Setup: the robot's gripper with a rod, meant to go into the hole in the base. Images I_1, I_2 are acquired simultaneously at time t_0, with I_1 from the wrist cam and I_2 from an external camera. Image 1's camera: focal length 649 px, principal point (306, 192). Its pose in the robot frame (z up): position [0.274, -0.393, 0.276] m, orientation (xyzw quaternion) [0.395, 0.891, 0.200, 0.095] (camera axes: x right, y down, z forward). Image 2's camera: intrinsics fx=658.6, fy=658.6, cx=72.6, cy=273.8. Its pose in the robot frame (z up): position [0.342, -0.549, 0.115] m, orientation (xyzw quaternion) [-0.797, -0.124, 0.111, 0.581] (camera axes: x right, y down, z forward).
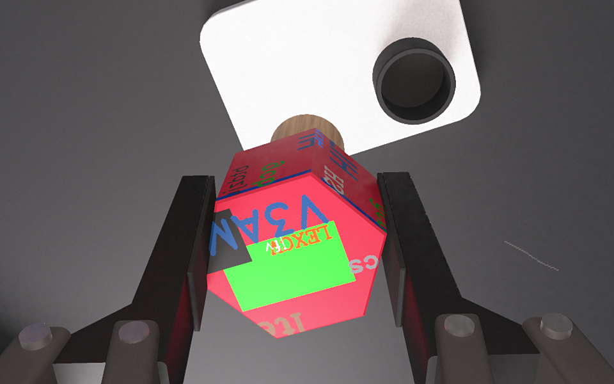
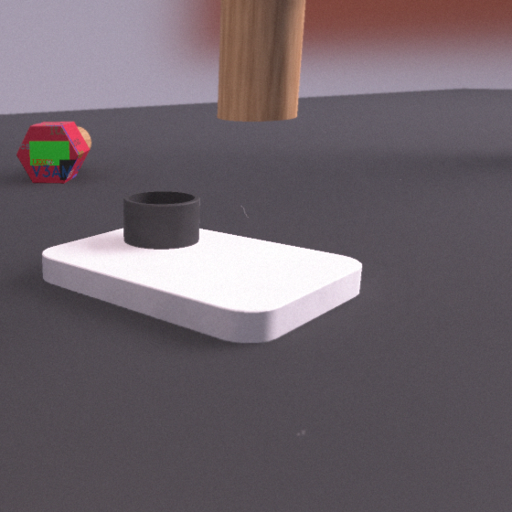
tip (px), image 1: (306, 150)
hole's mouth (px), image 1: (415, 87)
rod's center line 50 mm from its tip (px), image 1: (296, 228)
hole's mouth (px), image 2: (161, 197)
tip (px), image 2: (256, 116)
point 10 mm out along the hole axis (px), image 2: (161, 168)
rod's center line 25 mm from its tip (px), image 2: (261, 24)
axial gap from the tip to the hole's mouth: 28.3 mm
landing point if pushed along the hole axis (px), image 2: (251, 212)
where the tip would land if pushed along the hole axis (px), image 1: (307, 118)
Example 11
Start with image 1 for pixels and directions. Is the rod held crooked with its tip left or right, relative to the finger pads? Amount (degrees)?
right, 4°
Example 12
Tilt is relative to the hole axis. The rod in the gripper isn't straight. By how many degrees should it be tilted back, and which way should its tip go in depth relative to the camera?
2°, tip toward the camera
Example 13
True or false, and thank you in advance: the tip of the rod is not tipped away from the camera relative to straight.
False
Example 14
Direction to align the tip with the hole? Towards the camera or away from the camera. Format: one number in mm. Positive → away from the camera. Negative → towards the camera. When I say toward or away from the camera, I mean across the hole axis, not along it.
-2.4
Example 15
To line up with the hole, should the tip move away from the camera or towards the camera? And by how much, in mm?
towards, 2.4 mm
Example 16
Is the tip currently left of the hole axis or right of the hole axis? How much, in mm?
left, 36.7 mm
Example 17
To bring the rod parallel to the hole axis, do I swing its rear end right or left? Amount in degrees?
right, 2°
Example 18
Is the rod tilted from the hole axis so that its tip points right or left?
right
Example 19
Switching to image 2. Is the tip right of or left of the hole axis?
right
